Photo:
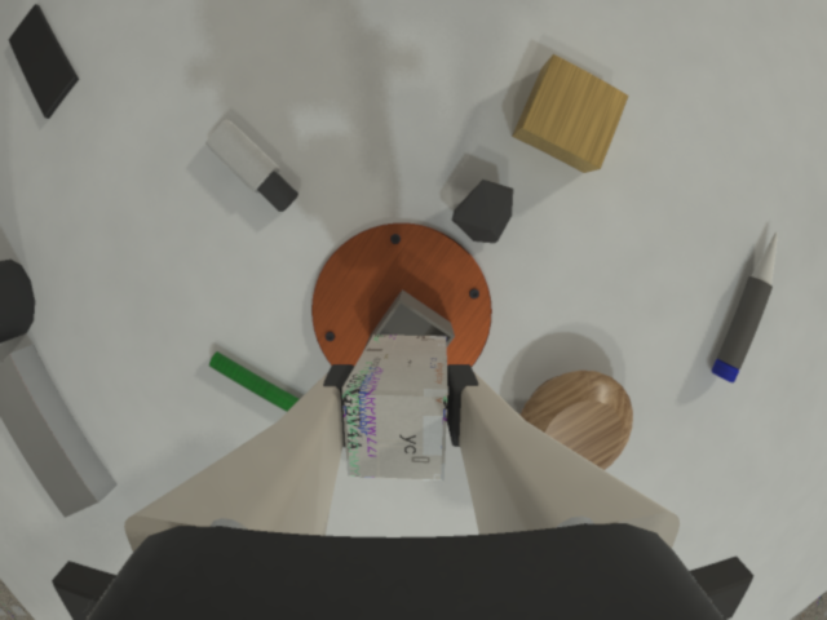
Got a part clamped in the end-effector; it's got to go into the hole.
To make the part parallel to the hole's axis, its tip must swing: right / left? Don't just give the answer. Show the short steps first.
Tip at (409, 369)
50 mm back along its center line: (394, 436)
If it were straight, that would be at (405, 436)
The difference has a component of 10.4 px left
At about 4.12 px/mm, that's 10.4 / 4.12 = 2.5 mm
Its back end leans asin(2.5 / 50) = 3° that way, so its tip points right
So: Left
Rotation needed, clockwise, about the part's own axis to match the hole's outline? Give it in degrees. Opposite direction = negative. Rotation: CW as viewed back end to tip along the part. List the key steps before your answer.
Across its tip, its midline runs from (377, 368) to (442, 369)
Matched to the hole, that would run from (382, 350) to (436, 387)
So it's rolled about 34° counterclockwise
So: 34
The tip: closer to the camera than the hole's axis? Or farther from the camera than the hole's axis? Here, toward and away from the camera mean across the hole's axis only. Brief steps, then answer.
Tip at (409, 369), hole at (408, 344)
Gap along the axis ≈ 39.5 mm
Pushed straight in, it lands at (411, 339)
Its miss has a component of 5.5 px closer to the camera
Scale that way ≈ 2.21 px/mm
Offset = 5.5 / 2.21 = 2.5 mm
So: Closer
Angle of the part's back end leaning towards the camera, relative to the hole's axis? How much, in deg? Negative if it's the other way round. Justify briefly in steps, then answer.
Tip at (409, 369)
50 mm back along its center line: (394, 436)
If it were straight, that would be at (405, 436)
The difference has a component of 1.6 px farther from the camera
At about 3.58 px/mm, that's 1.6 / 3.58 = 0.4 mm
Its back end leans asin(0.4 / 50) = 0° that way
So: 0
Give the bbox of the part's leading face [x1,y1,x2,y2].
[376, 336, 443, 400]
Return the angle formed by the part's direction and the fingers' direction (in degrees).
5
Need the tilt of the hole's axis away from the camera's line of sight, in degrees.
16
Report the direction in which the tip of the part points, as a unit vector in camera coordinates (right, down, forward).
[0.06, -0.21, 0.98]
